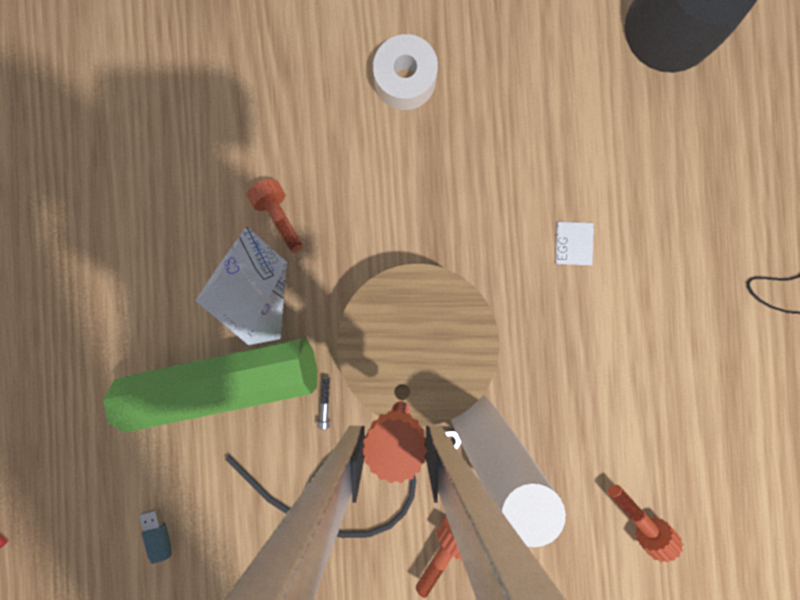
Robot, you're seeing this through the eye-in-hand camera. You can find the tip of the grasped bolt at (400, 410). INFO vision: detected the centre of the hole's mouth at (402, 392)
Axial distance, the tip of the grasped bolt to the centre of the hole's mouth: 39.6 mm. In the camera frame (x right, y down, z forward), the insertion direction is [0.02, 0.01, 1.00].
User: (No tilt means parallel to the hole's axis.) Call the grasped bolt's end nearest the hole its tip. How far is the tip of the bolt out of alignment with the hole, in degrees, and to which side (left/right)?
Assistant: 2 degrees, right
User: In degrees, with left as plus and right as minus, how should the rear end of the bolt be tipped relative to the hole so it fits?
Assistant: -2°
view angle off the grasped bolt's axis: 17°
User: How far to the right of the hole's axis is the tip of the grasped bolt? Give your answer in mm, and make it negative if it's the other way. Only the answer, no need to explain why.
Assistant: -0.6
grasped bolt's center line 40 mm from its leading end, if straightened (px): (400, 443)
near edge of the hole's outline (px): (402, 383)
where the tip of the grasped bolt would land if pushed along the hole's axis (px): (401, 389)
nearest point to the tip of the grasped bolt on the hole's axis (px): (401, 413)
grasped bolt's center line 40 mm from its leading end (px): (395, 441)
